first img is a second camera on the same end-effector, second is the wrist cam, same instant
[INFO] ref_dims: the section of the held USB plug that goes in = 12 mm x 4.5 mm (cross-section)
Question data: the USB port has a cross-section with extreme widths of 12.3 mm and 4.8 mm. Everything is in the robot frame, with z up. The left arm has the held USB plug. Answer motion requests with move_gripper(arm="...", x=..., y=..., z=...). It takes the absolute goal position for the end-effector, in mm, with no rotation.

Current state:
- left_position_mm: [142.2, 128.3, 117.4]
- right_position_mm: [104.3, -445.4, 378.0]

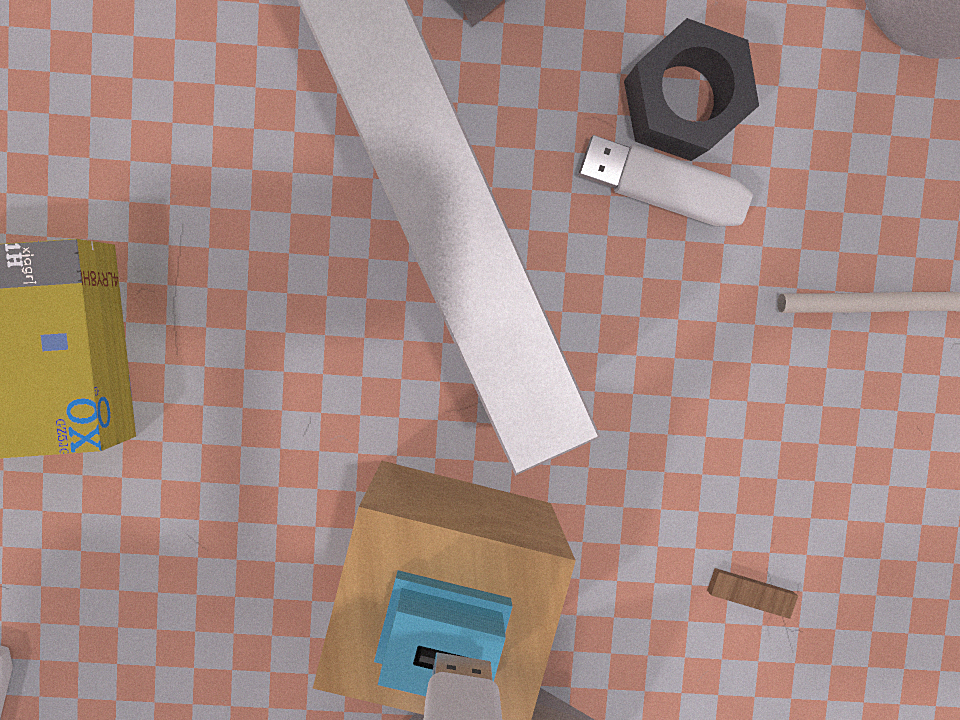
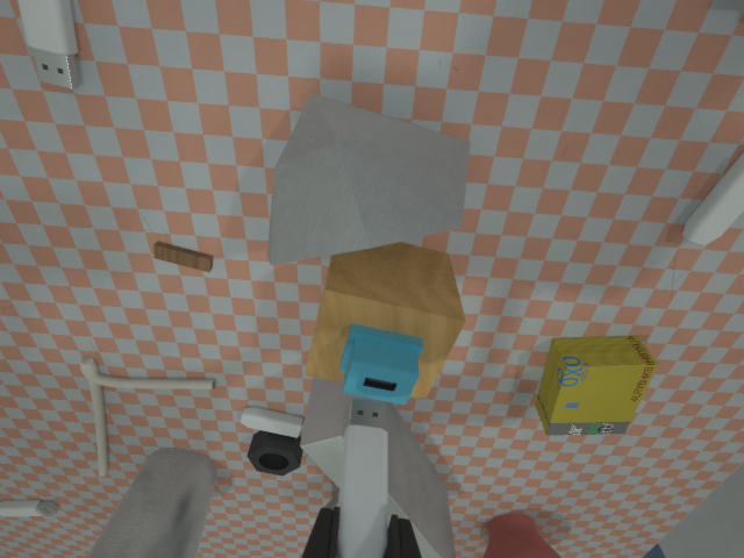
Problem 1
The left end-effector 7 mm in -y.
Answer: move_gripper(arm="left", x=142.2, y=121.3, z=117.4)
